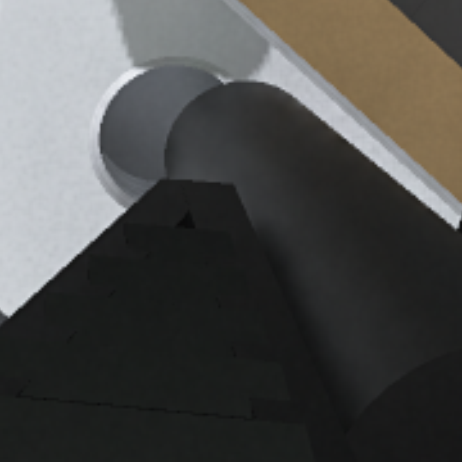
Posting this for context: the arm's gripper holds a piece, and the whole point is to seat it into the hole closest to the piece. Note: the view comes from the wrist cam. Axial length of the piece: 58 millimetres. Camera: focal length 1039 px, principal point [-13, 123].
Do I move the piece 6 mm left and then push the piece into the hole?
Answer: Yes. It's already straight, so go ahead.
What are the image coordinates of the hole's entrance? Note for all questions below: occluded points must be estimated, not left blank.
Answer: [174, 140]
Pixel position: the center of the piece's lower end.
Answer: [242, 157]
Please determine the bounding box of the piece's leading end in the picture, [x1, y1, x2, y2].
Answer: [164, 81, 321, 230]
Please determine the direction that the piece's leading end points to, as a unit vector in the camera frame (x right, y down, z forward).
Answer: [0.05, -0.22, 0.97]
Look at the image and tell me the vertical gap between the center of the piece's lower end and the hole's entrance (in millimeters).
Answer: 7
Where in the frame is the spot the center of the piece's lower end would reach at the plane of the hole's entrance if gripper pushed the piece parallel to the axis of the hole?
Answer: [229, 140]
